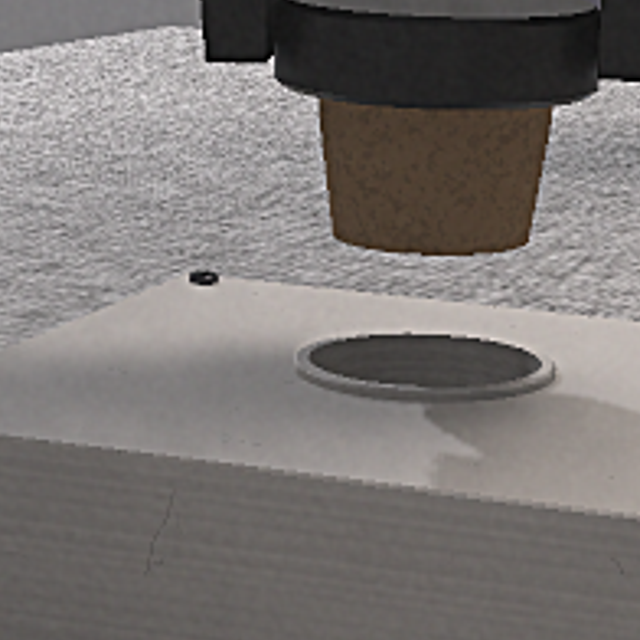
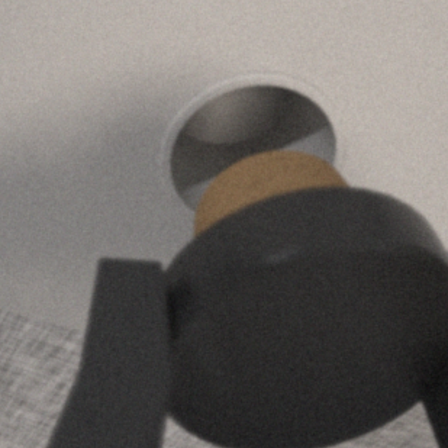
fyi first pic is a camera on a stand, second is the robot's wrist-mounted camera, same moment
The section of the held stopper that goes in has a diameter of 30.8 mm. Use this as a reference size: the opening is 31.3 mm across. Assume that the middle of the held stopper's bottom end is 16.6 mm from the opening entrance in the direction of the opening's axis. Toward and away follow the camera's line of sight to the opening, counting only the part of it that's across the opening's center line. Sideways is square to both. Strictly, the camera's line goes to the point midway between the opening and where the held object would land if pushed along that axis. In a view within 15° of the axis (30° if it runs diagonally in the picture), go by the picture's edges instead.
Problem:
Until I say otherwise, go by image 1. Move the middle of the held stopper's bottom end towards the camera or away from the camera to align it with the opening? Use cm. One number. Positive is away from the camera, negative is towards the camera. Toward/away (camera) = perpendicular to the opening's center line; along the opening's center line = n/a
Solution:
+0.01
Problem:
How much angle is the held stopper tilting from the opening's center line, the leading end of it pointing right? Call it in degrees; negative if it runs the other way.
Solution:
0
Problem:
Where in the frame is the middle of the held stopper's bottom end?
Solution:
(430, 236)
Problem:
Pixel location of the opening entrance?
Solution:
(425, 359)
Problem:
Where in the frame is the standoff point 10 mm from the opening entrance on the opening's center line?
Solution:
(428, 285)
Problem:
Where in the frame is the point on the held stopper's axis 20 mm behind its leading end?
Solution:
(436, 87)
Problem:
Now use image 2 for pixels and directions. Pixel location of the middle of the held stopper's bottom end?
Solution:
(273, 218)
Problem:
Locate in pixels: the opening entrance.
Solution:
(254, 161)
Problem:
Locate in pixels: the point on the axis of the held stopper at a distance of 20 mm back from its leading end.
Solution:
(300, 306)
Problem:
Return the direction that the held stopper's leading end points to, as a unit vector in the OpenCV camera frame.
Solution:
[-0.02, -0.57, 0.82]
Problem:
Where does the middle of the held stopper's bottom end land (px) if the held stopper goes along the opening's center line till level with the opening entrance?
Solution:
(255, 161)
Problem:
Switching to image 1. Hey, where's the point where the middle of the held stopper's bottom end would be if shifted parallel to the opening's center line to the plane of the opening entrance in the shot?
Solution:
(425, 359)
